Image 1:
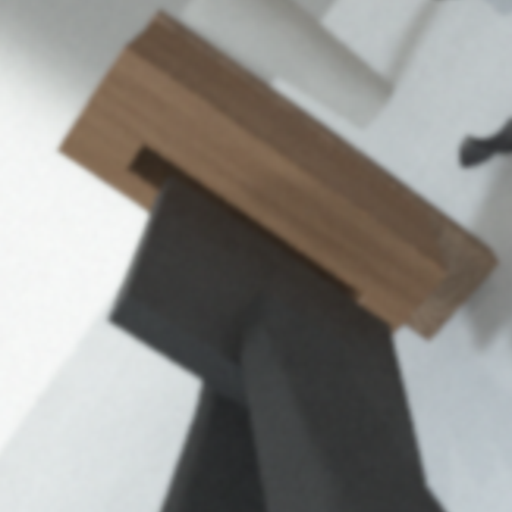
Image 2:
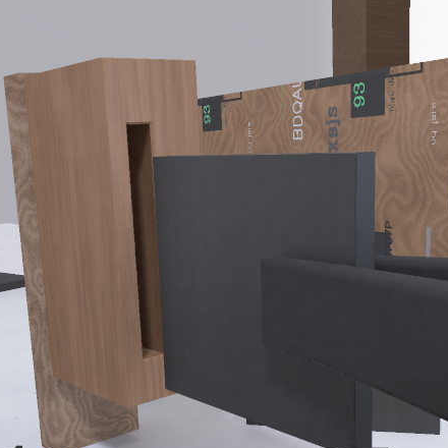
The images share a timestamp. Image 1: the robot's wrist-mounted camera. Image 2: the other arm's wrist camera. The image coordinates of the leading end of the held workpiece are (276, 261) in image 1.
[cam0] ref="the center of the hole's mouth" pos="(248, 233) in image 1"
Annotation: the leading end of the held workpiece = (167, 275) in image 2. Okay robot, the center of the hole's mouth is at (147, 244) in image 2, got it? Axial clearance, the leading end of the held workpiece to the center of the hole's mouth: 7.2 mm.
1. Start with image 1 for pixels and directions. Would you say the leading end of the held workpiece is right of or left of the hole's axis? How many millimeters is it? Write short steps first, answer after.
Leading end at (276, 261), hole at (248, 233)
Gap along the axis ≈ 7.2 mm
Pushed straight in, it lands at (277, 249)
Its miss has a component of 31.2 px right
Scale that way ≈ 4.41 px/mm
Offset = 31.2 / 4.41 = 7.1 mm
So: 7.1 mm right
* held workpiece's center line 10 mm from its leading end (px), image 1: (276, 279)
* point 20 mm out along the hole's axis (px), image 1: (242, 267)
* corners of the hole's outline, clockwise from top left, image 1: (144, 144), (364, 296), (345, 318), (126, 169)
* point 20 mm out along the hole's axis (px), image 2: (194, 249)
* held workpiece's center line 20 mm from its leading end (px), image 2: (219, 284)
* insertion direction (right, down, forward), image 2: [-0.61, -0.14, 0.78]
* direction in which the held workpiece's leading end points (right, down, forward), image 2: [-0.63, -0.15, 0.77]
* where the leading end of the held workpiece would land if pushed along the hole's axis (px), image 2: (151, 272)
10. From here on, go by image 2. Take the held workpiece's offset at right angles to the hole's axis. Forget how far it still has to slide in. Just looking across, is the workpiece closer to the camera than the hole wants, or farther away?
farther away
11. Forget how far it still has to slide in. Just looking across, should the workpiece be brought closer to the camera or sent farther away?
closer
